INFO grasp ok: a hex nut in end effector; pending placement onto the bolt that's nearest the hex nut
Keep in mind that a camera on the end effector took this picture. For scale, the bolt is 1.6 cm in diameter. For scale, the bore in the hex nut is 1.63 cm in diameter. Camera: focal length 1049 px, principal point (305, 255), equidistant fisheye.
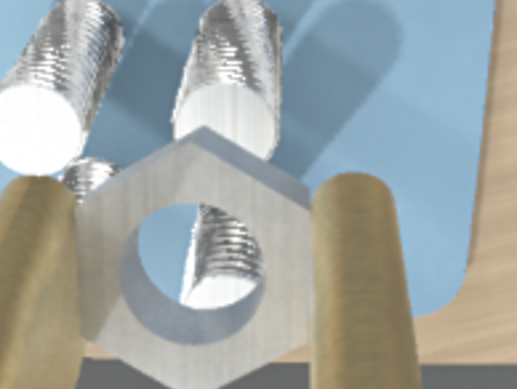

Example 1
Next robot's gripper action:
Swing the hex nut's rear end 3° to the right and 17° further from the camera, pivoting on its leading end. Move the hex nut 1 mm nearer to the camera. Then slide it straight on.
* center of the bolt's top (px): (224, 132)
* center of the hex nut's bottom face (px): (204, 244)
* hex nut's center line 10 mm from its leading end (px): (195, 266)
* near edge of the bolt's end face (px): (231, 87)
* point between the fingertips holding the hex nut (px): (197, 257)
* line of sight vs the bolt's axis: 26°
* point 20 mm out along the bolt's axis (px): (214, 198)
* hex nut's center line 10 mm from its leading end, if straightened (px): (196, 290)
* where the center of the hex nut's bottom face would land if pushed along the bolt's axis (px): (221, 137)
